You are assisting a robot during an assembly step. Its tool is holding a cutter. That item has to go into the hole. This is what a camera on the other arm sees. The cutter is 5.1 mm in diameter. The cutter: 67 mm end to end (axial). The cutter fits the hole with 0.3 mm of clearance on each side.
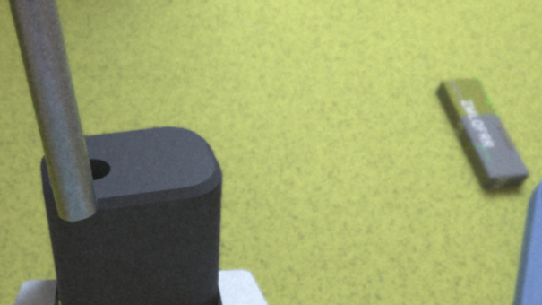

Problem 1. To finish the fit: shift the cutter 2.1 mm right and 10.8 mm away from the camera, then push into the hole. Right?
No. Swing the cutter's back end 5 degrees right and 7 degrees towards the camera, pivoting on its leading end. Then make that move, and guide it straight in.
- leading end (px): (78, 213)
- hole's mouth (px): (90, 169)
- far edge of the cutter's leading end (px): (78, 206)
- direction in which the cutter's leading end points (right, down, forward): [0.13, 0.84, 0.53]
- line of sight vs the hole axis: 58 degrees
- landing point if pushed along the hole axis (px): (79, 216)
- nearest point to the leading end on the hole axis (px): (90, 167)
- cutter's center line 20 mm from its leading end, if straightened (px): (60, 63)
